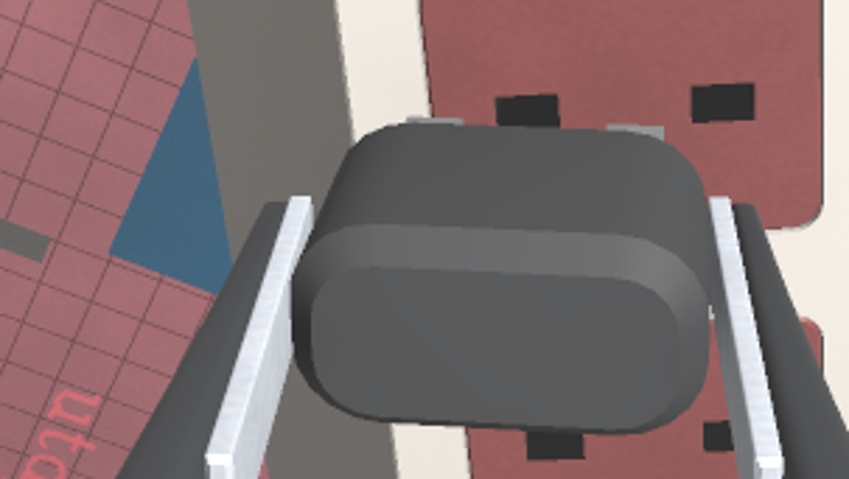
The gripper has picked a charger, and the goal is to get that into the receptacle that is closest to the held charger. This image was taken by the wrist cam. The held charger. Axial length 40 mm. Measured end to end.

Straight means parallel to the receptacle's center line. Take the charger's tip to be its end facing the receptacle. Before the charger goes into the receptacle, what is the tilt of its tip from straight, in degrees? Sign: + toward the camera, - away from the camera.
-5°
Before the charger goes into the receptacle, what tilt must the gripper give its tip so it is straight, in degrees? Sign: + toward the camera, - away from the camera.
+5°
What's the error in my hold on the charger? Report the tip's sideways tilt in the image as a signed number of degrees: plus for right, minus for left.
4°
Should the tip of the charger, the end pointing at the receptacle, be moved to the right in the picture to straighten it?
No
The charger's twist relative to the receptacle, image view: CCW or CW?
CW
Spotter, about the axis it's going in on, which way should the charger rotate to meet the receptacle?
Counterclockwise
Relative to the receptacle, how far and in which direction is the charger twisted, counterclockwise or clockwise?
It's twisted 4° clockwise.
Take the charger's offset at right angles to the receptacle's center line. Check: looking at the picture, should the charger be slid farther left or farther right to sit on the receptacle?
Farther right
